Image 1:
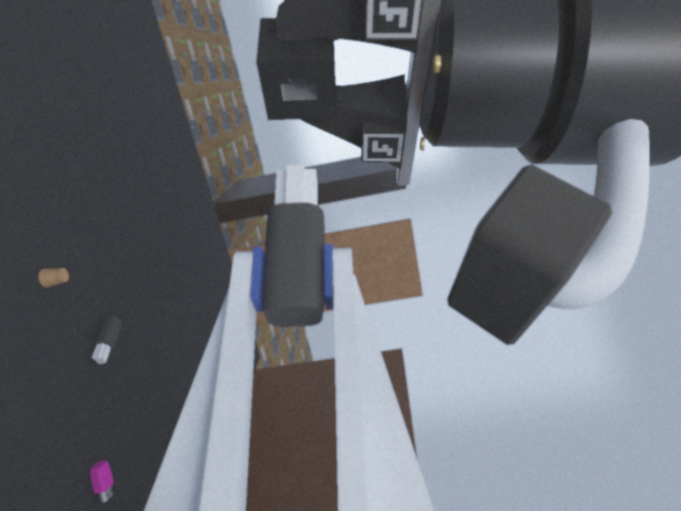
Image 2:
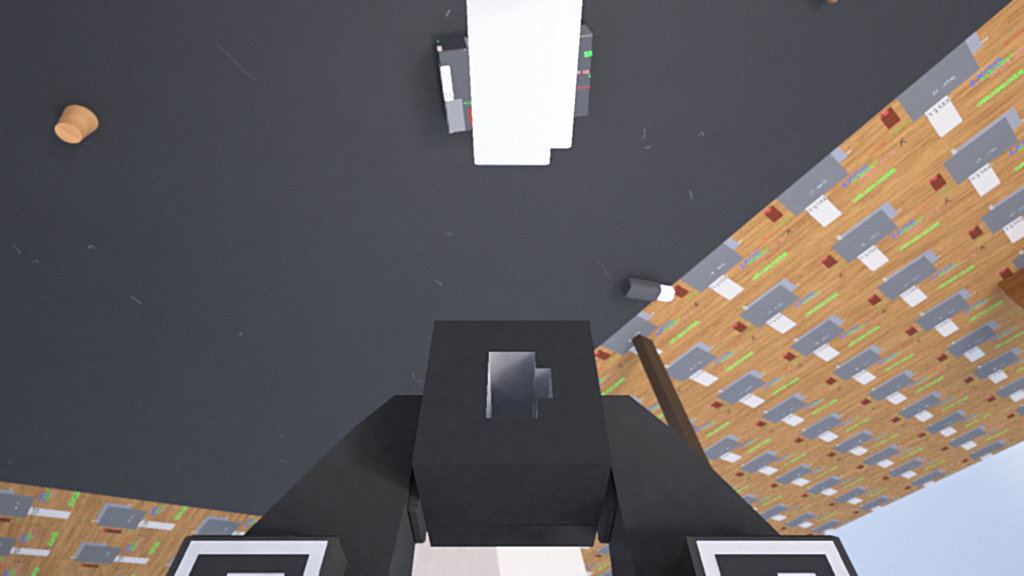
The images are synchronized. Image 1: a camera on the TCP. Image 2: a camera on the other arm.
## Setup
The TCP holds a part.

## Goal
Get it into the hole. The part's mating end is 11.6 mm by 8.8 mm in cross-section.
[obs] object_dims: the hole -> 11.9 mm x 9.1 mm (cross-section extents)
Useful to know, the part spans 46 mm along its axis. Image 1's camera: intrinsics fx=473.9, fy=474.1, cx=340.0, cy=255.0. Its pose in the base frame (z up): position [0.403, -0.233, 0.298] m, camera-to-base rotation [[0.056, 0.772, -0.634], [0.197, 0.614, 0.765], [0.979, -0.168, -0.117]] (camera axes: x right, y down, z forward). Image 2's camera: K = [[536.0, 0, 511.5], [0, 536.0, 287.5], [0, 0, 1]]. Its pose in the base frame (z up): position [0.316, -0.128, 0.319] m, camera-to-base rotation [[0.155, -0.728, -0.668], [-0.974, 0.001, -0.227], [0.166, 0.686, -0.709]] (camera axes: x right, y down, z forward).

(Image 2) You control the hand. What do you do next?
It's lined up and straight, so guide it straight in.
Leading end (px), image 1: (297, 176)
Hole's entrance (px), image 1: (299, 92)
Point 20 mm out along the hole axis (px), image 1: (298, 134)
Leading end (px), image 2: (511, 137)
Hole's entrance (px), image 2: (511, 382)
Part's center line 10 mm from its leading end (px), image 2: (511, 27)
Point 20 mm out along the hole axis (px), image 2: (511, 274)
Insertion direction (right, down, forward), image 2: [0.00, 0.76, 0.65]
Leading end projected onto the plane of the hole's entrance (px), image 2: (511, 382)
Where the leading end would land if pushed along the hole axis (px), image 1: (299, 92)
